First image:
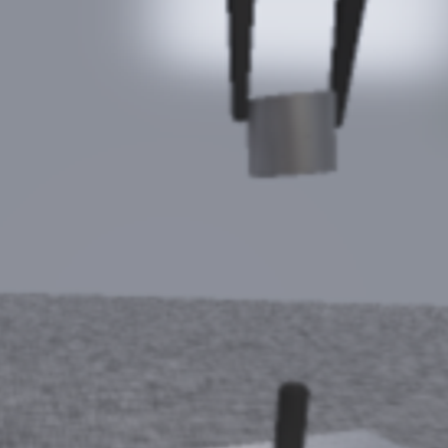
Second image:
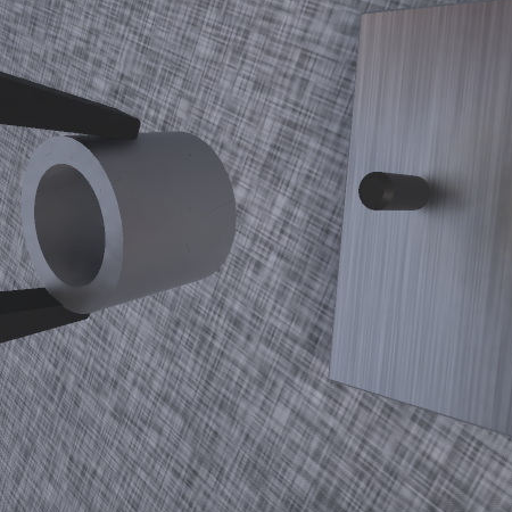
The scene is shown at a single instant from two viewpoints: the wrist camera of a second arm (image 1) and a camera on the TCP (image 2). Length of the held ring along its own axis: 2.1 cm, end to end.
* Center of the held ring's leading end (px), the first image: [292, 174]
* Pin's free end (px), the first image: [294, 383]
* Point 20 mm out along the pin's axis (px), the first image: [300, 318]
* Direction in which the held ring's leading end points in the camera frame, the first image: [0.09, 0.97, 0.23]
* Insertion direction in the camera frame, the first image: [-0.05, 0.98, 0.21]
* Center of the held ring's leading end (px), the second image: [182, 206]
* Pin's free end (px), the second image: [372, 190]
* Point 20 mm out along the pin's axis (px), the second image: [330, 188]
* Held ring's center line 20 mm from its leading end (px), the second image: [76, 224]
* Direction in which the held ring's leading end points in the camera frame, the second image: [0.63, -0.14, 0.76]
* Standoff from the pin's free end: 61.3 mm
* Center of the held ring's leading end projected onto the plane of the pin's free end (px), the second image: [358, 207]
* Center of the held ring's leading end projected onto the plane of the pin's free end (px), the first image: [275, 381]

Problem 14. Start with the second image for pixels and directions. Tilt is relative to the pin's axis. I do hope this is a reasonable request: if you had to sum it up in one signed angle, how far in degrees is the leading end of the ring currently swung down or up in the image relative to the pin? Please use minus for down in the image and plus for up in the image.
+8°

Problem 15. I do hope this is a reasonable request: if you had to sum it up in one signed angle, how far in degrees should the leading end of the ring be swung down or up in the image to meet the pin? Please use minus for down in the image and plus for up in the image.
-8°

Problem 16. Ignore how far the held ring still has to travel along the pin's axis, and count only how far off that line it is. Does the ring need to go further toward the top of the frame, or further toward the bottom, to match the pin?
Further toward the top

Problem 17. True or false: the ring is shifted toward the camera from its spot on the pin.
False

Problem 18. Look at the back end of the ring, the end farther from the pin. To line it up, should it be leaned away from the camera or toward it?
Toward it

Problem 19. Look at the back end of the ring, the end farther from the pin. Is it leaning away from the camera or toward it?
Away

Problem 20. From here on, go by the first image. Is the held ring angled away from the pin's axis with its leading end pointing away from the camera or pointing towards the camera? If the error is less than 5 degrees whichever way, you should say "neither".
neither

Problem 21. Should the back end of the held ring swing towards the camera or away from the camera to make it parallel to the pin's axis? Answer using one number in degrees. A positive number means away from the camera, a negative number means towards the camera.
3
